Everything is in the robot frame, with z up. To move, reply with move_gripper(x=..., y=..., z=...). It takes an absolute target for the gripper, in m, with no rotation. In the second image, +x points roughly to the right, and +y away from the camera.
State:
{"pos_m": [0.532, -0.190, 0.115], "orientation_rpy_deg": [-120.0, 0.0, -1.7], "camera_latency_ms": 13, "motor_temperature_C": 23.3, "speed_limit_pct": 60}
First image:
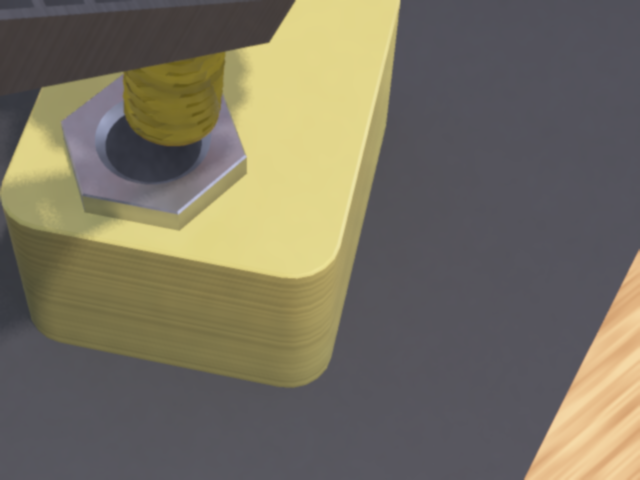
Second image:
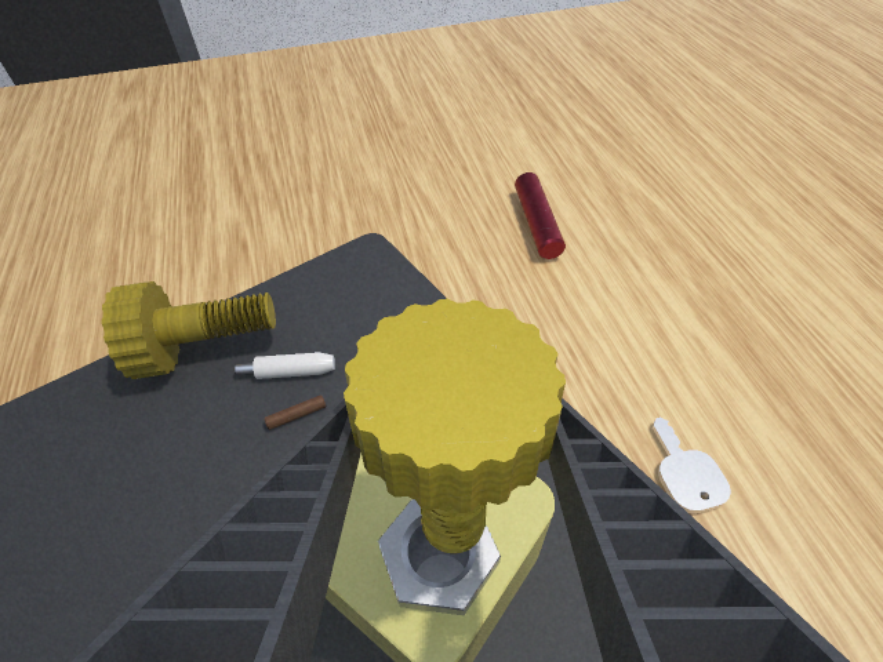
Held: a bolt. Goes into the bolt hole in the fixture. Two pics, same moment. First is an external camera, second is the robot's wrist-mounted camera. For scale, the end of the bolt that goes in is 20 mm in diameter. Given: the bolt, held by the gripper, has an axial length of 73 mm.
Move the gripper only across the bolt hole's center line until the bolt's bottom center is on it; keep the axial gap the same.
move_gripper(x=0.527, y=-0.193, z=0.115)
